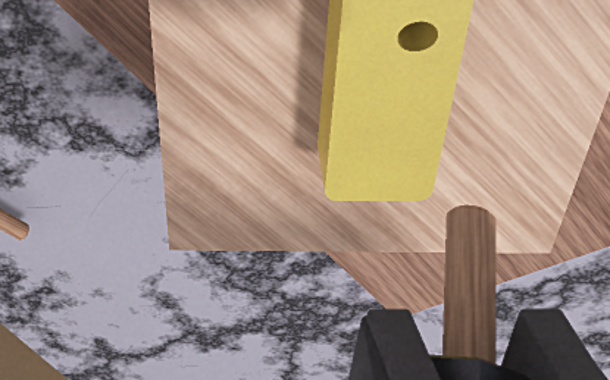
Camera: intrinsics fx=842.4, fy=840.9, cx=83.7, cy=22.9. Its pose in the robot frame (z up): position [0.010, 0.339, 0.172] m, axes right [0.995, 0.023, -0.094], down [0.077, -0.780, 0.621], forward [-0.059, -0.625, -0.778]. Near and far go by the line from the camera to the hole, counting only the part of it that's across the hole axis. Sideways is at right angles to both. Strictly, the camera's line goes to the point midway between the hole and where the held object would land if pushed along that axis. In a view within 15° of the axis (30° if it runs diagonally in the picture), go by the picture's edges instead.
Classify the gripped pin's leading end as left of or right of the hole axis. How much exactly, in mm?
Left, 0.9 mm
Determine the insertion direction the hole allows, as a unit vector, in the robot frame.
[0.00, 0.00, -1.00]
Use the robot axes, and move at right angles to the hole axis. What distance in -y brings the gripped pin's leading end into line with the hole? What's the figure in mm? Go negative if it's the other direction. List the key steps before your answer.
Move right ≈ 0.9 mm, along [0.88, 0.47, 0.00]
Move away from the camera ≈ -1.8 mm, along [0.47, -0.88, 0.00]
y: 0.9 × 0.47 + -1.8 × -0.88 = 2.0 mm
Final answer: -2.0
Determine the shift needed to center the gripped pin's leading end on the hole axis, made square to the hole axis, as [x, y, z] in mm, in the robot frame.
[-0.1, 2.0, 0.0]
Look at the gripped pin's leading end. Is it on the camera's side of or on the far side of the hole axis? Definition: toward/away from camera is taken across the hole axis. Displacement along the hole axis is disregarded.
Far side
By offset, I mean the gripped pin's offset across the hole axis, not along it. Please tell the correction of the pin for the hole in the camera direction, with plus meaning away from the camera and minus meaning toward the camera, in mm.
-1.8 mm
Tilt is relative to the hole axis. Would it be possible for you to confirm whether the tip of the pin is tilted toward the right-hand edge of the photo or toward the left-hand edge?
It is tilted toward the right-hand edge.
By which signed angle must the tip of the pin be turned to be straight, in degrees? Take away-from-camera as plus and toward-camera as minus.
+13°
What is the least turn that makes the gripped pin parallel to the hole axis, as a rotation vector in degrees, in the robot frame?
[-19, 9, 0]
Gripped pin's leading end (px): [471, 211]
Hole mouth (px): [417, 36]
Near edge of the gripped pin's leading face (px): [467, 204]
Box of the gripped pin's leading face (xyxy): [453, 204, 489, 218]
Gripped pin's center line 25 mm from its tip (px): [468, 369]
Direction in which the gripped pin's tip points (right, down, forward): [0.25, -0.82, 0.52]
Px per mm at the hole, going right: 5.3
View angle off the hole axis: 41 deg
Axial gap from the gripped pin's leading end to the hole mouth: 42.8 mm
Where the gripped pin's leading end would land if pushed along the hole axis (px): [415, 44]
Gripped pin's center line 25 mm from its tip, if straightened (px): [518, 353]
